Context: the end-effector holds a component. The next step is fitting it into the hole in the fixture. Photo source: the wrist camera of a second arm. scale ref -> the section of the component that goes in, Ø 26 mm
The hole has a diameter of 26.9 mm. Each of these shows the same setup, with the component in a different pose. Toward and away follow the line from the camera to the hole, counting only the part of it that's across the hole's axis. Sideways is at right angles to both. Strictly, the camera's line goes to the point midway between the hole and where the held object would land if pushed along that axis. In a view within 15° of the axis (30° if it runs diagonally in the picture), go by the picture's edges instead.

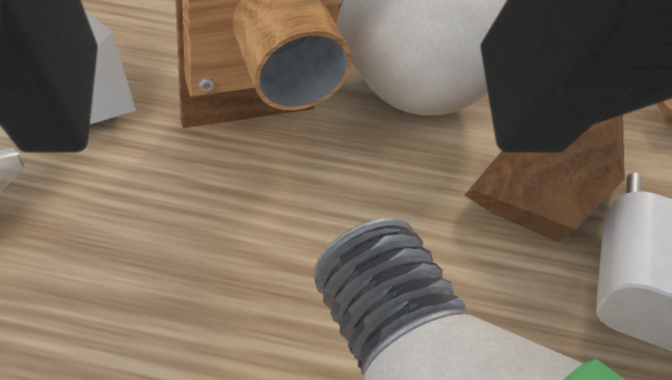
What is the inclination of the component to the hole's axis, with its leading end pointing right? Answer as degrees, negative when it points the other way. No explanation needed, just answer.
-6
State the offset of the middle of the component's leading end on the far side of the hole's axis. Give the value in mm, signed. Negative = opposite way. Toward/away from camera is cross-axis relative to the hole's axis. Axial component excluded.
-4.0
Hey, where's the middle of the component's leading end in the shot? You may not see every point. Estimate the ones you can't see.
x=362, y=253
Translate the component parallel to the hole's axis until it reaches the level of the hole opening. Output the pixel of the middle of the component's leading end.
x=282, y=71

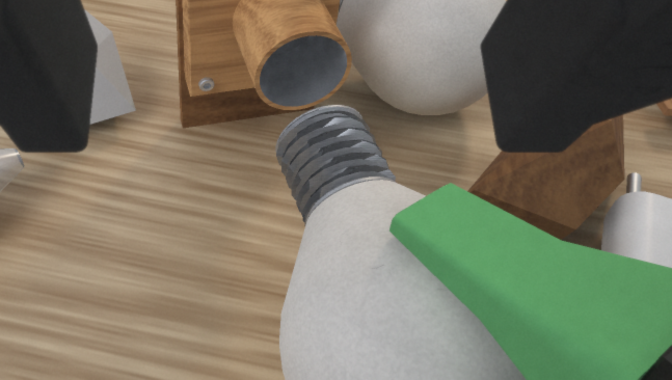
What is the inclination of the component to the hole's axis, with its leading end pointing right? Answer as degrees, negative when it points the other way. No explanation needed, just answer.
-1
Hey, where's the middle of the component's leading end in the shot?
x=318, y=136
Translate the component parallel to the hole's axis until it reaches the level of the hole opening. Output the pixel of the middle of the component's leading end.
x=292, y=76
